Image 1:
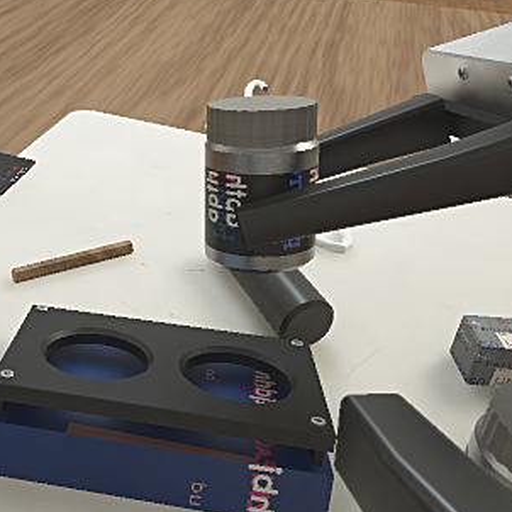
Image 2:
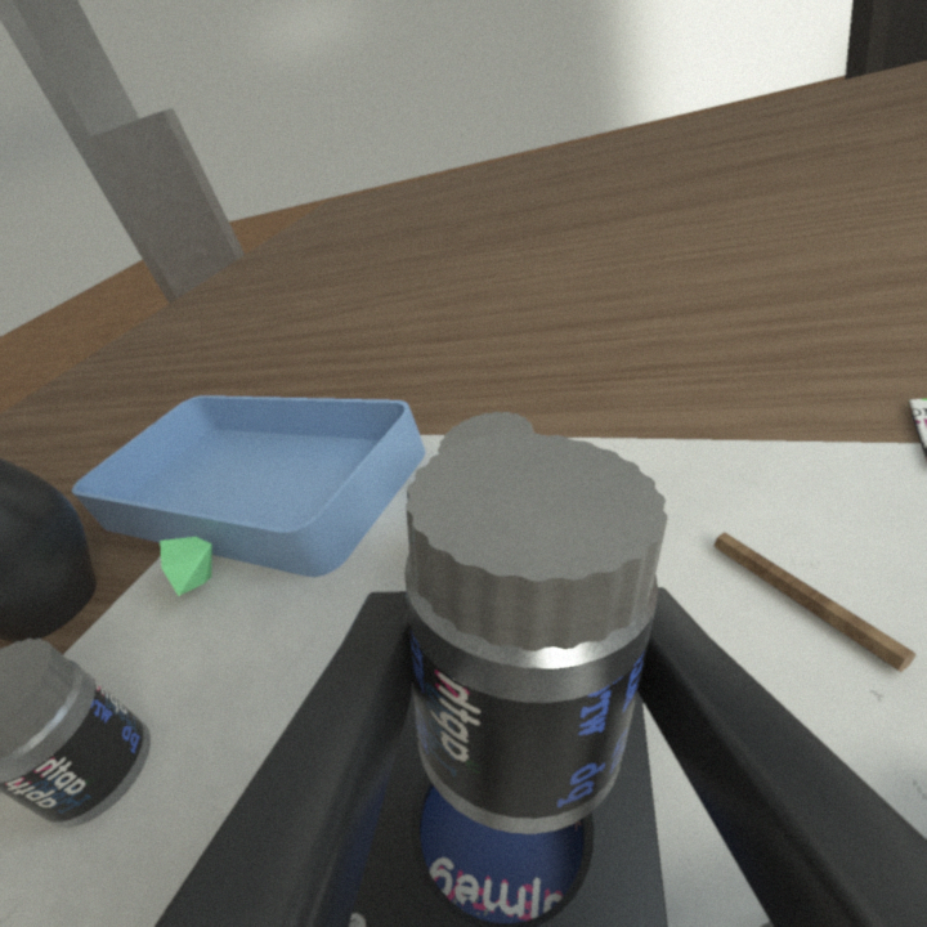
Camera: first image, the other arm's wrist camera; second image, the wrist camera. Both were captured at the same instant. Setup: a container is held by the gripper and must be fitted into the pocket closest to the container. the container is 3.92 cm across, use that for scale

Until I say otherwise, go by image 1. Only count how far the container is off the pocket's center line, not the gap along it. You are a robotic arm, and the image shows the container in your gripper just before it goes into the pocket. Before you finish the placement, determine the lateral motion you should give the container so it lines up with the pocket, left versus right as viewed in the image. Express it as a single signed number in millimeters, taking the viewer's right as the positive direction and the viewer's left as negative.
-1.3 mm
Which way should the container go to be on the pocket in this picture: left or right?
left
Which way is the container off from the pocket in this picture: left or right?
right
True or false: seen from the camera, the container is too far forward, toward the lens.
False
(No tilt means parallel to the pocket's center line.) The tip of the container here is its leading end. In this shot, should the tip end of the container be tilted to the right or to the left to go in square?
It should be tilted to the left.
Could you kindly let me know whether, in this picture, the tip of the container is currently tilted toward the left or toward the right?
The tip is tilted toward the right.
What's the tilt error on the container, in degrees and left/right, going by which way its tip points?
7° right
